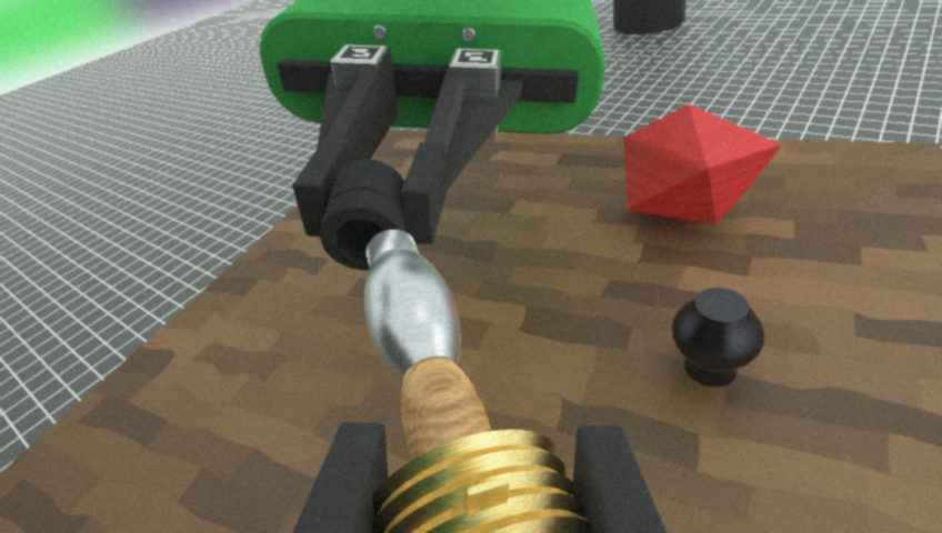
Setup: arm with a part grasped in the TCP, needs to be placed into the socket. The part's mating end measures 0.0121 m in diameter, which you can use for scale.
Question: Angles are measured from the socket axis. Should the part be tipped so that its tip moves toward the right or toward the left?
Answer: Its tip should move toward the right.
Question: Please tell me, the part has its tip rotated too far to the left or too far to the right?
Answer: Too far to the left.
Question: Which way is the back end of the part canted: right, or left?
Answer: It's canted right.
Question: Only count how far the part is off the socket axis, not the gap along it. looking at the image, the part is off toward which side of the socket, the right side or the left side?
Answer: the right side
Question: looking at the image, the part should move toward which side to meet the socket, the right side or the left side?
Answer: the left side
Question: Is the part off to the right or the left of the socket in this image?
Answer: The right
